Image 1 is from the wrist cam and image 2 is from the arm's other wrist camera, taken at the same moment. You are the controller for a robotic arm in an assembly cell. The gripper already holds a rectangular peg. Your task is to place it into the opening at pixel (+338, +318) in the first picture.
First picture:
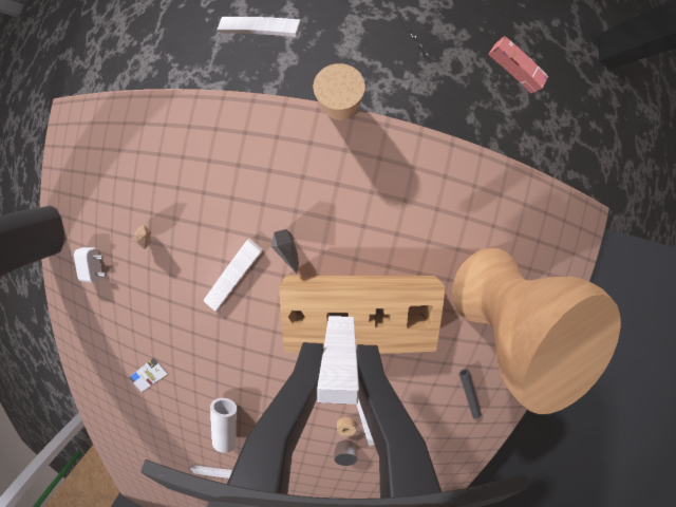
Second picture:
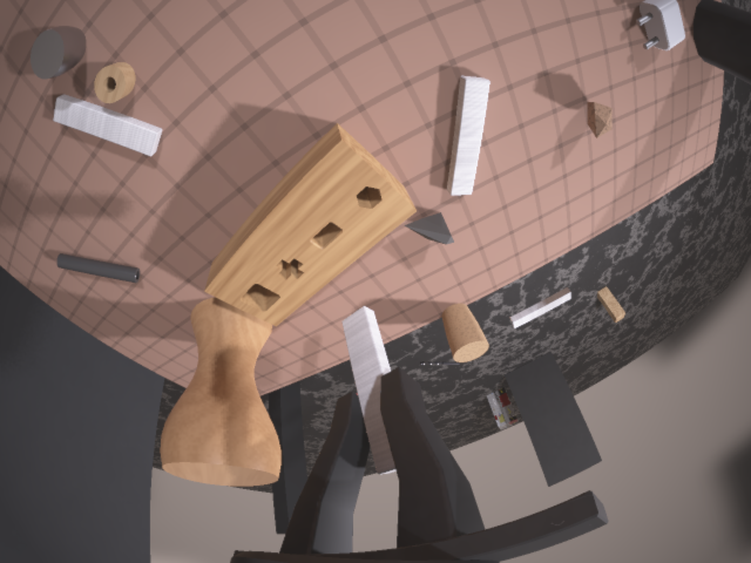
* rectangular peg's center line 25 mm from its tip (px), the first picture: [340, 340]
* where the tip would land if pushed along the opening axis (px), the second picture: [347, 256]
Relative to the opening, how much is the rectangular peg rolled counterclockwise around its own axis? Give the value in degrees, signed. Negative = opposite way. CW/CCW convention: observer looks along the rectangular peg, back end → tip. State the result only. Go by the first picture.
-2
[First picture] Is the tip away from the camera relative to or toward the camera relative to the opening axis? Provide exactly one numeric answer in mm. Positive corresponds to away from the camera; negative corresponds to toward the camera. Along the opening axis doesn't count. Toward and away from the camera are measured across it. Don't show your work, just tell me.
-19
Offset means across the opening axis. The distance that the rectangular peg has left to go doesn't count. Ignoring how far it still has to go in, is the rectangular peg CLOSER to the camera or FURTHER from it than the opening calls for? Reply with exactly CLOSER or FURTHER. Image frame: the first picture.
CLOSER
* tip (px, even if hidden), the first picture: [341, 322]
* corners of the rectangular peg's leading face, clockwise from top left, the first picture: [329, 316], [352, 317], [352, 327], [329, 326]
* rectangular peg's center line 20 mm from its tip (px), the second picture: [366, 351]
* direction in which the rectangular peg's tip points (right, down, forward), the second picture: [-0.23, -0.74, 0.63]
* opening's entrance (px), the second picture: [326, 235]
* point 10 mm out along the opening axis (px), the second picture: [327, 247]
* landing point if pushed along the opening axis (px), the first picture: [342, 295]
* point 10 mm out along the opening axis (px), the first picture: [337, 324]
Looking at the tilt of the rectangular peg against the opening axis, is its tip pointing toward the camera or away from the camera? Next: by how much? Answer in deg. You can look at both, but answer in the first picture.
5 degrees away
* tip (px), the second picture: [357, 315]
